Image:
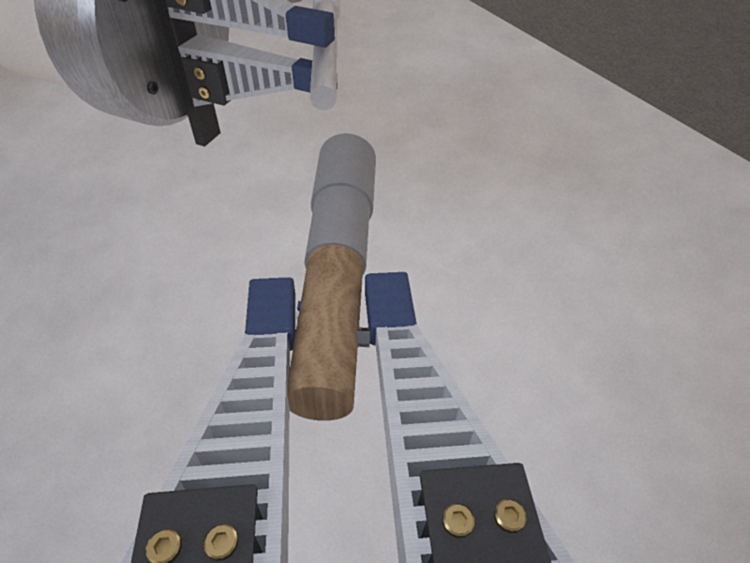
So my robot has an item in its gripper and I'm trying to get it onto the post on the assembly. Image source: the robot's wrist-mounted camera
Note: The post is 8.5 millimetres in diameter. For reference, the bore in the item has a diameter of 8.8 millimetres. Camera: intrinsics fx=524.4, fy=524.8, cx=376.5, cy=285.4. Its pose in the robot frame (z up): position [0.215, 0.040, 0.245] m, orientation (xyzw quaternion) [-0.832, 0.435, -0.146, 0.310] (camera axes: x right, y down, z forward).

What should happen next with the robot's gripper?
Swing the item's tail end 5 degrees right, pivoting on its leading end. Move the item 7.6 mm left and 4.4 mm closer to the camera. Then push it straight on.
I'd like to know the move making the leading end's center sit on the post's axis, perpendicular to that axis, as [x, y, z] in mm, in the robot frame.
[-4.4, 5.7, 5.1]
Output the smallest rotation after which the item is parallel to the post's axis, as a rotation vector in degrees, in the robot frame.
[0, 0, 5]
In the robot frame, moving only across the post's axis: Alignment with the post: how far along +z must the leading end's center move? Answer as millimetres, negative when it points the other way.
5.1
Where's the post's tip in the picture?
[323, 98]
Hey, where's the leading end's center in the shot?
[347, 157]
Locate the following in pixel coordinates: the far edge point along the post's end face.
[323, 110]
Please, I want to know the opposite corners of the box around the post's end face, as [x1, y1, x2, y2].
[309, 85, 336, 110]
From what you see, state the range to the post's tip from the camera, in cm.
17.9 cm
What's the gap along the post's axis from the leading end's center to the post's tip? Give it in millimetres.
25.6 mm
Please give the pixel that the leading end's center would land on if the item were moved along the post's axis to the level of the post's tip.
[346, 111]
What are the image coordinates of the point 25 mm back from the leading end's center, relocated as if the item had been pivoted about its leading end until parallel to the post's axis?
[348, 213]
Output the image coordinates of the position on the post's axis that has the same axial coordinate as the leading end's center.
[321, 144]
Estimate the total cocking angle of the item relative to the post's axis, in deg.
5
